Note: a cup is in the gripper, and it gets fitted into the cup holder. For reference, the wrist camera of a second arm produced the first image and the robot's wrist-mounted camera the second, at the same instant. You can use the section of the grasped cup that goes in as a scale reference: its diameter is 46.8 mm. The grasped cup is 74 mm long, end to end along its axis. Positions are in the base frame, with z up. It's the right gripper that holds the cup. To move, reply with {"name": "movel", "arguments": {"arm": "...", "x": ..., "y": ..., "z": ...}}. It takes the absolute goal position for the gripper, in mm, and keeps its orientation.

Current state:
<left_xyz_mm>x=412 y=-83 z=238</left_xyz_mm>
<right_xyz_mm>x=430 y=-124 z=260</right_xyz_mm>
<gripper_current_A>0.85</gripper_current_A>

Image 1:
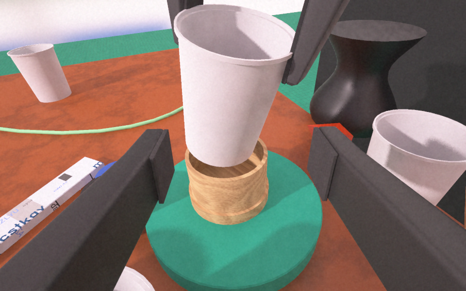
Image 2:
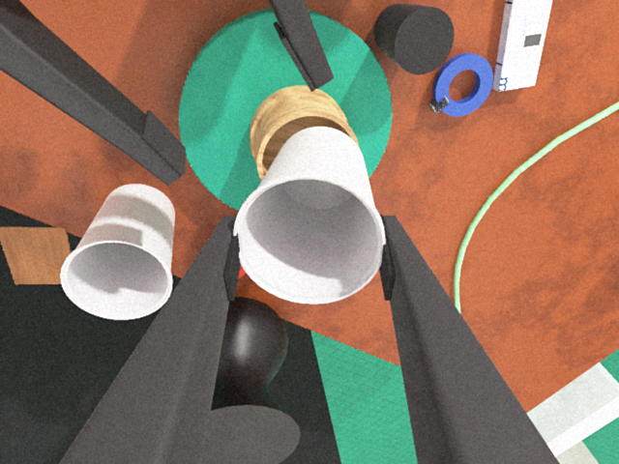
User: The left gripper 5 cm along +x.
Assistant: {"name": "movel", "arguments": {"arm": "left", "x": 462, "y": -83, "z": 238}}
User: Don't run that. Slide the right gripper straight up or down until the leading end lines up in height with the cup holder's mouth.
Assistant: {"name": "movel", "arguments": {"arm": "right", "x": 430, "y": -124, "z": 252}}
